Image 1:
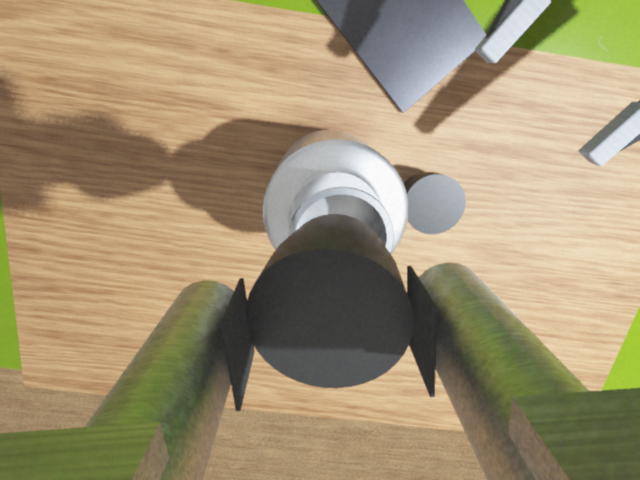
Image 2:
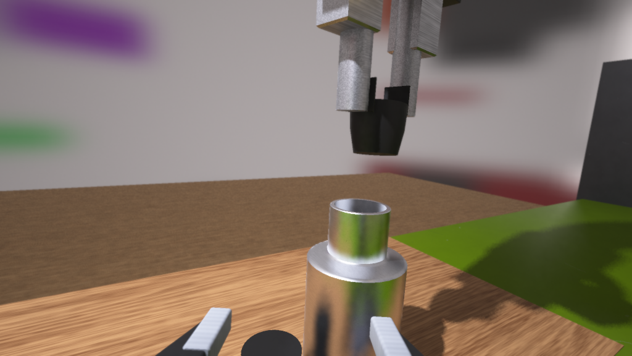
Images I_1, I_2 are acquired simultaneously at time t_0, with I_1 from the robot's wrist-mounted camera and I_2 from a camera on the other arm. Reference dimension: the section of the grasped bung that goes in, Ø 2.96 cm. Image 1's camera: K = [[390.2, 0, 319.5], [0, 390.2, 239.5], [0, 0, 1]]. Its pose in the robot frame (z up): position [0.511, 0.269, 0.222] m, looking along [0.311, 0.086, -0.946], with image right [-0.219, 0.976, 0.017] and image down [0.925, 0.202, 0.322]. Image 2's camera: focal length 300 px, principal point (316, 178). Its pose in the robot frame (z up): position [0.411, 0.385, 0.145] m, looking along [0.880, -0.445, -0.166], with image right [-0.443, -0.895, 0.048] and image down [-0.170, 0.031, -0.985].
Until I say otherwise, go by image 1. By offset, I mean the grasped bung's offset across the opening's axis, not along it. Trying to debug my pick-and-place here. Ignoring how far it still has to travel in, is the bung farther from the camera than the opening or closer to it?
Closer
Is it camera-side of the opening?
Yes.
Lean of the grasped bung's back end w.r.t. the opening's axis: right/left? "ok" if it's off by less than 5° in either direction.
Left
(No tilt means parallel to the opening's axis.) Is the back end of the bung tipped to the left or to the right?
left
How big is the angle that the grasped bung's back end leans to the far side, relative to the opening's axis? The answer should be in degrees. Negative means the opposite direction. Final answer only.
4.4
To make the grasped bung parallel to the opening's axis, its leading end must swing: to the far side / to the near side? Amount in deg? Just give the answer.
4.4° to the far side
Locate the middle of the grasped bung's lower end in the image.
(335, 259)
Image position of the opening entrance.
(341, 239)
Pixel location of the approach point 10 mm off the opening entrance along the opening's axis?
(343, 250)
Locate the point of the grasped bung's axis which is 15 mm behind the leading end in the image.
(331, 291)
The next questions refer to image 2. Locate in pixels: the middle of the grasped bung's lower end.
(375, 154)
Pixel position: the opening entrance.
(360, 205)
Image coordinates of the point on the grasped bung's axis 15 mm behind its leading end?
(377, 126)
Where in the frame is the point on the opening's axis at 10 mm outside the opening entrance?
(361, 188)
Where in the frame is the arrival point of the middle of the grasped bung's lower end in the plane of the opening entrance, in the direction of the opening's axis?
(370, 206)
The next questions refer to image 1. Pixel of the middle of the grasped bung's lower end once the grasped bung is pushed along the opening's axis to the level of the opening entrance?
(330, 224)
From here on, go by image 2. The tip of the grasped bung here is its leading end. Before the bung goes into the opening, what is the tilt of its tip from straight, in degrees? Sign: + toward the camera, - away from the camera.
+8.1°
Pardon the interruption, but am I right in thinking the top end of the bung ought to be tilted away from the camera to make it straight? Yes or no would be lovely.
No
